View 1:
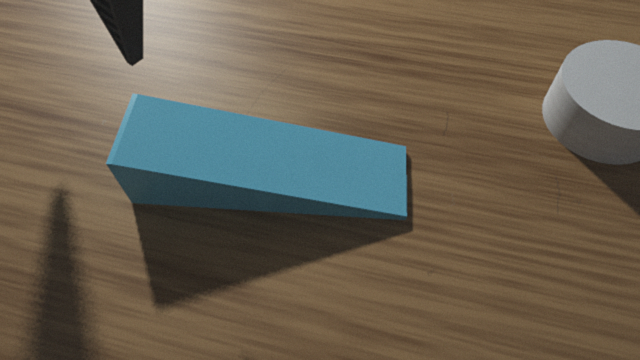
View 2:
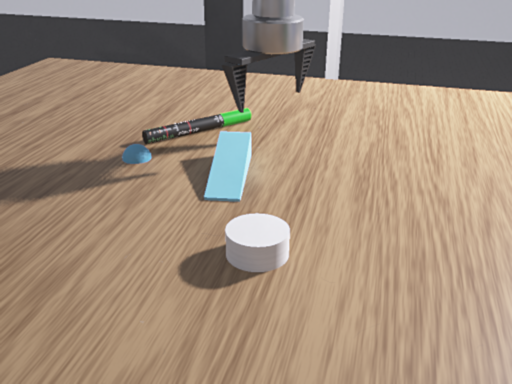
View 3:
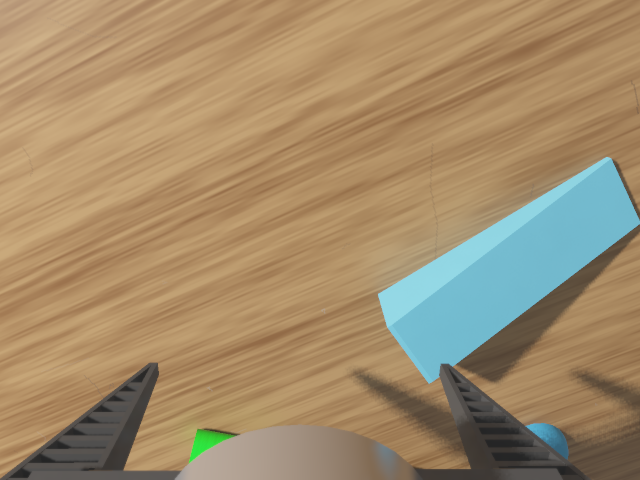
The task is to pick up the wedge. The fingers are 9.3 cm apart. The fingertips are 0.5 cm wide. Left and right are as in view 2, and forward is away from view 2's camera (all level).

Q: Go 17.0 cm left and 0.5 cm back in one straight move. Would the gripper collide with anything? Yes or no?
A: No
